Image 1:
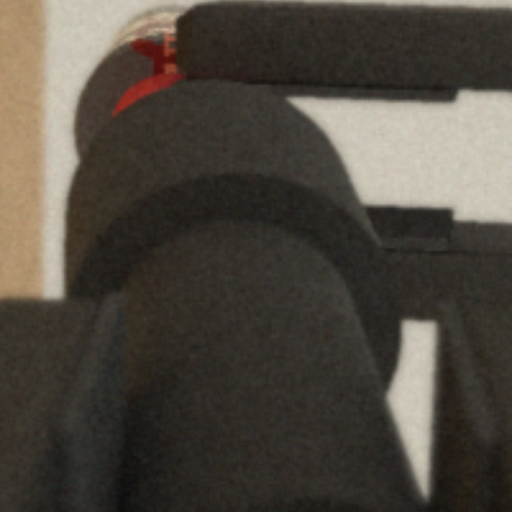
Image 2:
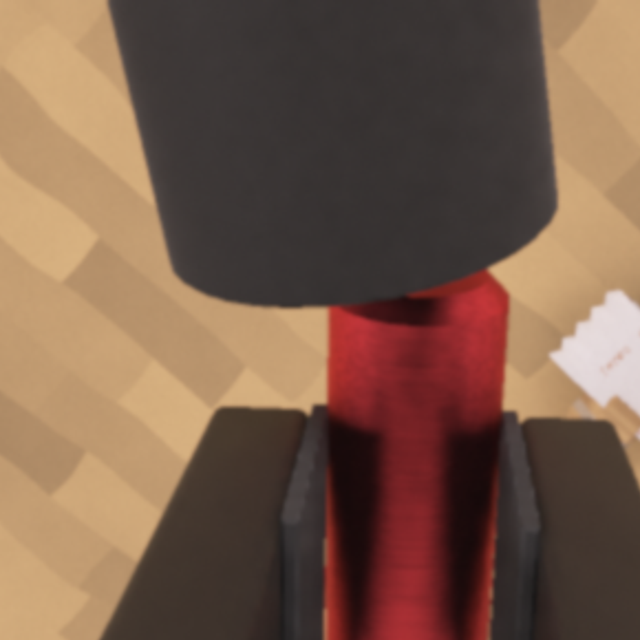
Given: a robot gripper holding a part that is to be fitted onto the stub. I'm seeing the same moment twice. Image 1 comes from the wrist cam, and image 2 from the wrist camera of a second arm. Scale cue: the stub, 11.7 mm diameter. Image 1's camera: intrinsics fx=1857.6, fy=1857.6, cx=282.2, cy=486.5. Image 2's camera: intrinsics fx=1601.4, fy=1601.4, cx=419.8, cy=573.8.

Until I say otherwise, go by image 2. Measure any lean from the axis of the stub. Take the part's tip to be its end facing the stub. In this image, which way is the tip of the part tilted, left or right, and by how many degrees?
Right, 10 degrees
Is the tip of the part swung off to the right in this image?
Yes.
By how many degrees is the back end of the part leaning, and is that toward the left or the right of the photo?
10°, toward the left.
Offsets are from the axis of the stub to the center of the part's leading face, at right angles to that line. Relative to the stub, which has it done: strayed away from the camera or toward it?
toward
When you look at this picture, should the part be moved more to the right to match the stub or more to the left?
right
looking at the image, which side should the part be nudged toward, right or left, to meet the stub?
right
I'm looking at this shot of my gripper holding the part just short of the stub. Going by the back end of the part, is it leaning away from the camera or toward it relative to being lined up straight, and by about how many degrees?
Toward the camera, 3°
